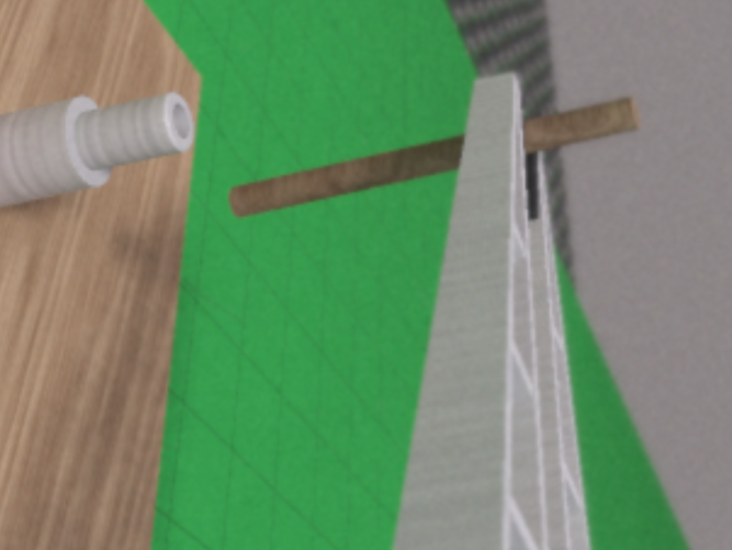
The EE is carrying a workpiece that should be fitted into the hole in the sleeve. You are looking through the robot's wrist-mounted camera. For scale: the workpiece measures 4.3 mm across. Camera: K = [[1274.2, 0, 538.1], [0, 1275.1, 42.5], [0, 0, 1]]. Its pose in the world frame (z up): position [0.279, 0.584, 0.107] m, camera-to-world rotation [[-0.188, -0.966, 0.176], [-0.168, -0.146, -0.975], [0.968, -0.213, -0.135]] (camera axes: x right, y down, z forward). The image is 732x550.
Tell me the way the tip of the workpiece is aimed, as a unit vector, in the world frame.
[0.00, -0.09, -1.00]

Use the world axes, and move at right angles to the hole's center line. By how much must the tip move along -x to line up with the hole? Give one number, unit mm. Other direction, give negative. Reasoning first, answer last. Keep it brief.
Move toward the bottom of the picture ≈ -11.8 mm, along [-0.99, -0.14, 0.00]
Move to the far side ≈ -10.9 mm, along [0.14, -0.99, 0.00]
x: -11.8 × -0.99 + -10.9 × 0.14 = 10.2 mm
So: -10.2

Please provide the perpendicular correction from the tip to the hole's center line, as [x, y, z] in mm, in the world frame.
[10.2, 12.5, 0.0]

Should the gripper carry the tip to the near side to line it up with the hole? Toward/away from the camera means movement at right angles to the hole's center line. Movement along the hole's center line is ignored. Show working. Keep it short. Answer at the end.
Tip at x=236, y=202, hole at x=181, y=121
Gap along the axis ≈ 0.6 mm
Pushed straight in, it lands at x=232, y=203
Its miss has a component of 33.9 px to the far side
Scale that way ≈ 3.1 px/mm
Offset = 33.9 / 3.1 = 10.9 mm
So: yes

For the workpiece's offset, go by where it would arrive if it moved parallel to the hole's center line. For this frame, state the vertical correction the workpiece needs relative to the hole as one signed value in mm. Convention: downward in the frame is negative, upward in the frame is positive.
+11.8 mm
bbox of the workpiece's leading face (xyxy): [228, 186, 244, 217]
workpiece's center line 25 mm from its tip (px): x=408, y=163
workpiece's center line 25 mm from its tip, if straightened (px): x=414, y=165
